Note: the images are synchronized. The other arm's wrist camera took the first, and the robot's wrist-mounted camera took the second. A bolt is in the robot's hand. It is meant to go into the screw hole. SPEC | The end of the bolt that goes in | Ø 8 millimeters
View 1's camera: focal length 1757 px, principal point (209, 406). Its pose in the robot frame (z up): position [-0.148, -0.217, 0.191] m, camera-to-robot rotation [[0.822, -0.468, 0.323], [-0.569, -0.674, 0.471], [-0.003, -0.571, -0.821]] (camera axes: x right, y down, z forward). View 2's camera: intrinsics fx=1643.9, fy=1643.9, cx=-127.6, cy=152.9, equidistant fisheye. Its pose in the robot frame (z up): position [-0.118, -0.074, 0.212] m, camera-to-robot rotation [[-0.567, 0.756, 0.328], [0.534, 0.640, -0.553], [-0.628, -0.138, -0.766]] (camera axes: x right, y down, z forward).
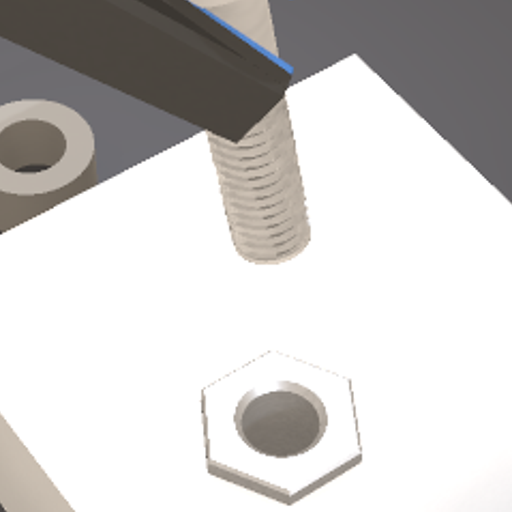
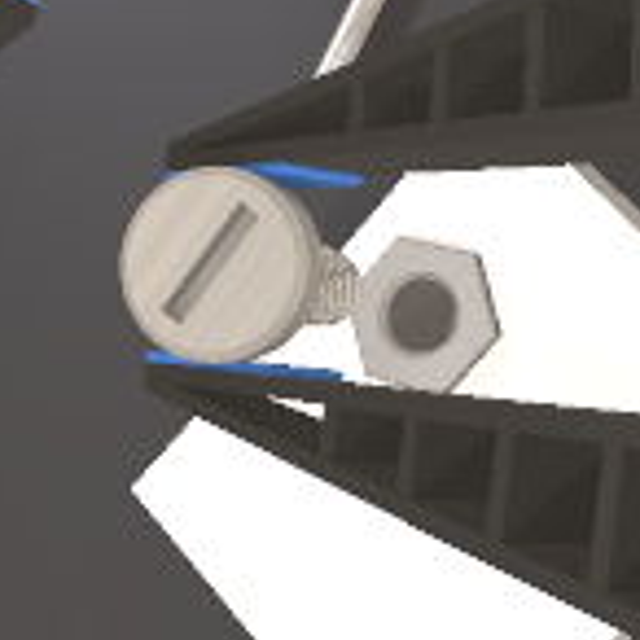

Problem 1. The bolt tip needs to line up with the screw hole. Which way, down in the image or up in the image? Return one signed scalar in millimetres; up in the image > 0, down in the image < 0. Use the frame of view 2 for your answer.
-1.4
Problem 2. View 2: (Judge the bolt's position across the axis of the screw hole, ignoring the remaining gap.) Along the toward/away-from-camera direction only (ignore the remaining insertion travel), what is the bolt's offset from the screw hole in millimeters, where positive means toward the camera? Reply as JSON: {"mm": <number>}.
{"mm": 1.4}
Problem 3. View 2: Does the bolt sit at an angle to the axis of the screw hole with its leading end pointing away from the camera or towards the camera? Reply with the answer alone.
away
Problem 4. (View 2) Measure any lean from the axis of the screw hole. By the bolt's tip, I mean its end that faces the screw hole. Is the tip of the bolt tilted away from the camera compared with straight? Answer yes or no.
yes
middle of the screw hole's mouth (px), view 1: (280, 418)
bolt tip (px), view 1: (272, 237)
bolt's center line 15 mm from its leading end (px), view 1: (247, 122)
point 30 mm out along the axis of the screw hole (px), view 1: (289, 244)
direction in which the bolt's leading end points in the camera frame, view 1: [0.18, 0.61, 0.77]
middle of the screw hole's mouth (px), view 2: (418, 315)
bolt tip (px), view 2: (325, 287)
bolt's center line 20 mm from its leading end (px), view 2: (275, 277)
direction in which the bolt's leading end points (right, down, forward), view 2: [0.47, 0.12, 0.87]
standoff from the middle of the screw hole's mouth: 31.9 mm
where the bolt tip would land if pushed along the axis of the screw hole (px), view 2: (431, 305)
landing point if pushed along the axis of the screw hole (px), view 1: (265, 424)
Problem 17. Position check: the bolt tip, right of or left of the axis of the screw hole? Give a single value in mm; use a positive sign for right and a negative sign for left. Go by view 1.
-1.7
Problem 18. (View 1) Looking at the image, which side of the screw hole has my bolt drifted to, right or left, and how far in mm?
Left, 1.7 mm
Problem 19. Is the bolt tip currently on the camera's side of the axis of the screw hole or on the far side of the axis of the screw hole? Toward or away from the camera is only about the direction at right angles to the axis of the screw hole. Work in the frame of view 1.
camera's side
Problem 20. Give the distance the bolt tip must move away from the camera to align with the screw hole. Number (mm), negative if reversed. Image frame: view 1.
0.9
